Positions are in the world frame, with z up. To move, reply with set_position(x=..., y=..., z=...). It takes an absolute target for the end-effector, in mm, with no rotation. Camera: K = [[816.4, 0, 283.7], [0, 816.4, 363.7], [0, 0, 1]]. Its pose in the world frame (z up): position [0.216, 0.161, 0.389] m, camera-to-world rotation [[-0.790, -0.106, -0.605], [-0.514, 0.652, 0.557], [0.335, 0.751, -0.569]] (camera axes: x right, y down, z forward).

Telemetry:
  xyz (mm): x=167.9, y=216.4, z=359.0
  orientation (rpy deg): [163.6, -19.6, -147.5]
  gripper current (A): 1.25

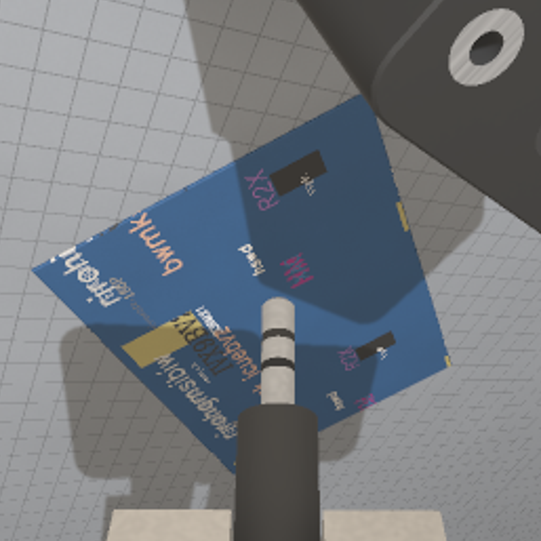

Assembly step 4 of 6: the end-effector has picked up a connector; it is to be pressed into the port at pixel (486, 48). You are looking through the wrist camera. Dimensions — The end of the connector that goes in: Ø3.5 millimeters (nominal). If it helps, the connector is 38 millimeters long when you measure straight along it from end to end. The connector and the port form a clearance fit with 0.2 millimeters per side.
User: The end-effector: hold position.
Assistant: set_position(x=167.9, y=216.4, z=359.0)
